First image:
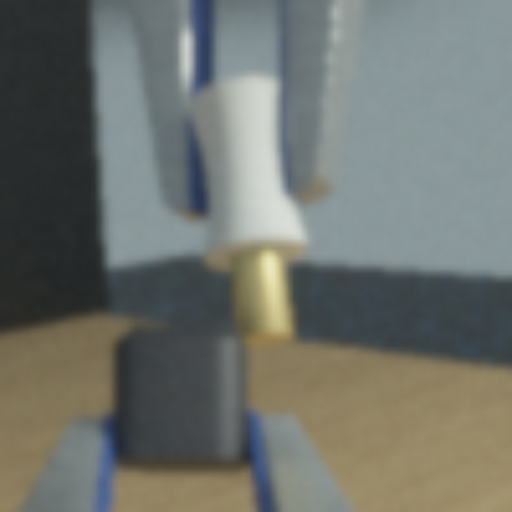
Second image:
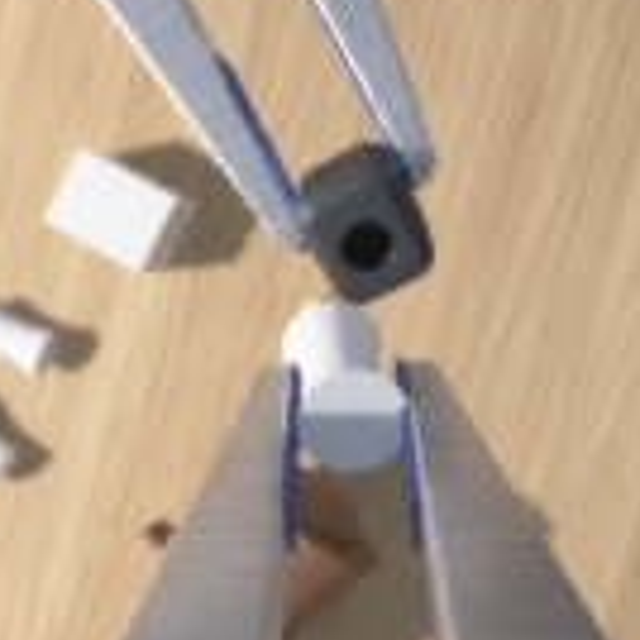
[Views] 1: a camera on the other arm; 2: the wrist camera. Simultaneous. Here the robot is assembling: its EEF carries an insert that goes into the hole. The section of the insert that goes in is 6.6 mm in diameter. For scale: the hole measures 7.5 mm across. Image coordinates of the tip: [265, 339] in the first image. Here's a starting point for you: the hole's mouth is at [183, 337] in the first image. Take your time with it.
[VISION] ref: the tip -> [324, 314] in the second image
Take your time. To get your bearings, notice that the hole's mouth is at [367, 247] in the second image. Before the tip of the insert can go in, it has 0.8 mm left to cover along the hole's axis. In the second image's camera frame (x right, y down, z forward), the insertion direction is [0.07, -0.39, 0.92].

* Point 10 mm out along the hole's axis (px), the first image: [183, 259]
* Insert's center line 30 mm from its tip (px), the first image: [240, 122]
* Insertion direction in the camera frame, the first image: [-0.02, 0.98, -0.18]
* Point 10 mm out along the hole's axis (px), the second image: [370, 272]
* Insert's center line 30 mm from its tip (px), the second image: [349, 409]
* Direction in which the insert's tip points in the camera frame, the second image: [-0.04, -0.38, 0.92]
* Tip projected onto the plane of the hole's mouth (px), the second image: [324, 312]
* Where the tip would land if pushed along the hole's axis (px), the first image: [265, 346]
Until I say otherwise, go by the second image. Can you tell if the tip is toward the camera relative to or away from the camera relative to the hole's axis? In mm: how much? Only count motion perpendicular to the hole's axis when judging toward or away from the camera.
Away, 10 mm
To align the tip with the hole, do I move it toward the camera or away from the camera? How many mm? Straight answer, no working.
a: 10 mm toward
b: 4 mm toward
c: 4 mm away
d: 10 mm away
a
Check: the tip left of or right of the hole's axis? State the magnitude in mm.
Left, 7 mm
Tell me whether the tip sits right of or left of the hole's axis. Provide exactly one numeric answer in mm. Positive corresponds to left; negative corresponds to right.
7
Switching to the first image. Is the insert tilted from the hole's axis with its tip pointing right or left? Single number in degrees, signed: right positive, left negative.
6
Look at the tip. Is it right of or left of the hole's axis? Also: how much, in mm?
Right, 10 mm
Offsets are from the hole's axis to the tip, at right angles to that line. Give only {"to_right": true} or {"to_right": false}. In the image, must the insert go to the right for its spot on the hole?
{"to_right": false}
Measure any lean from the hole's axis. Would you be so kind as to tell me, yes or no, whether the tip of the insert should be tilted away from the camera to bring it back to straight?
Yes
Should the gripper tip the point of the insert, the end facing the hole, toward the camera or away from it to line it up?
Away from it
